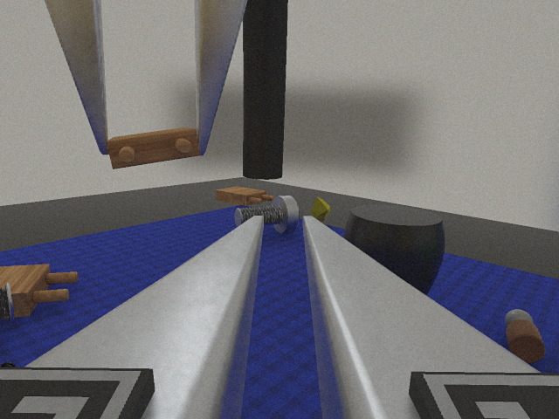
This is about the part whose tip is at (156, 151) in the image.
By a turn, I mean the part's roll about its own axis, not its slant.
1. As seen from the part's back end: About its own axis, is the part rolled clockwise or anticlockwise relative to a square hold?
clockwise
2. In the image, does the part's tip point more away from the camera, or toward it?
toward
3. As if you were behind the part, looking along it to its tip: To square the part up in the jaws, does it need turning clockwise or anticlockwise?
anticlockwise
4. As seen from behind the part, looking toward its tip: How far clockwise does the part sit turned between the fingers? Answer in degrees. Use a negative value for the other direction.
+9
